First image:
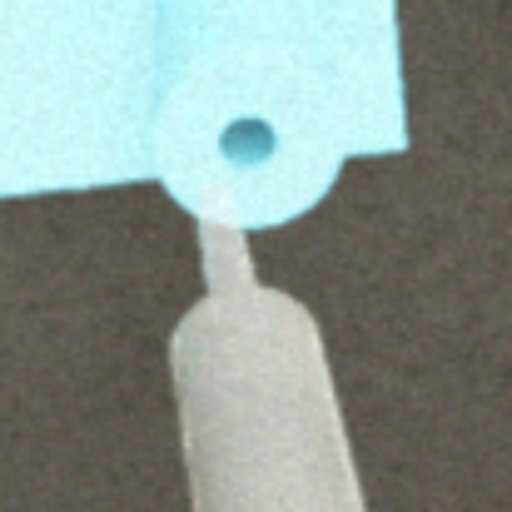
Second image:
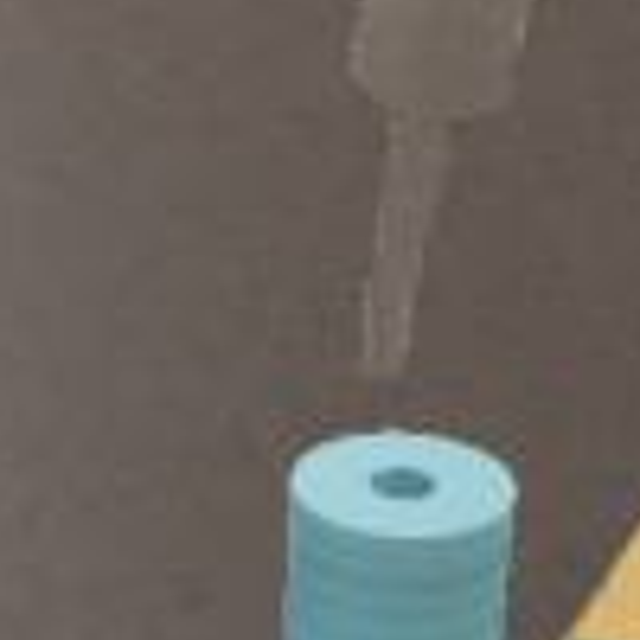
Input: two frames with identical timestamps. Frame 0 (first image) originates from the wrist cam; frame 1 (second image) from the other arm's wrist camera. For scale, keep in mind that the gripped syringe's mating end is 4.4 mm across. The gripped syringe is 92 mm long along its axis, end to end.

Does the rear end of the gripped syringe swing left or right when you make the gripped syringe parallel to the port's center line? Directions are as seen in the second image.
Left

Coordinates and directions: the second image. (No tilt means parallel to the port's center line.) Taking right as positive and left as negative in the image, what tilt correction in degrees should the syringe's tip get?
7°

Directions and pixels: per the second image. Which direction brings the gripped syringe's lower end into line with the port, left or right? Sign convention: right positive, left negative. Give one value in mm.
2.7

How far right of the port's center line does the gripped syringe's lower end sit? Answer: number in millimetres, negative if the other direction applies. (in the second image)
-2.7

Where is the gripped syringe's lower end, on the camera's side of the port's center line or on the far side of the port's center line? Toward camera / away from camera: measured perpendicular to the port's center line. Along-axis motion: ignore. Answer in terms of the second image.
Camera's side

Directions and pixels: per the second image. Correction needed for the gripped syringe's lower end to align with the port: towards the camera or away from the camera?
Away
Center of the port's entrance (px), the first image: (248, 142)
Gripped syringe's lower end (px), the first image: (214, 200)
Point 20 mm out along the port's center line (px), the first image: (256, 236)
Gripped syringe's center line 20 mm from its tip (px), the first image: (238, 320)
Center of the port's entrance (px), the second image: (403, 483)
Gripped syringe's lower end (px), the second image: (377, 369)
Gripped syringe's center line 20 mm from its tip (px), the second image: (421, 137)
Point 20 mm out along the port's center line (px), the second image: (418, 260)
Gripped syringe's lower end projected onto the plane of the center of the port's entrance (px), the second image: (370, 495)
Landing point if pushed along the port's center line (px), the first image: (211, 148)

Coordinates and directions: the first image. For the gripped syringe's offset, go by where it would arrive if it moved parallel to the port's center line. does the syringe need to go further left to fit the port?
no

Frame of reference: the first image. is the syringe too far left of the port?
yes

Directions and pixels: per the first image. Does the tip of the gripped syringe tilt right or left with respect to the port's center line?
Left
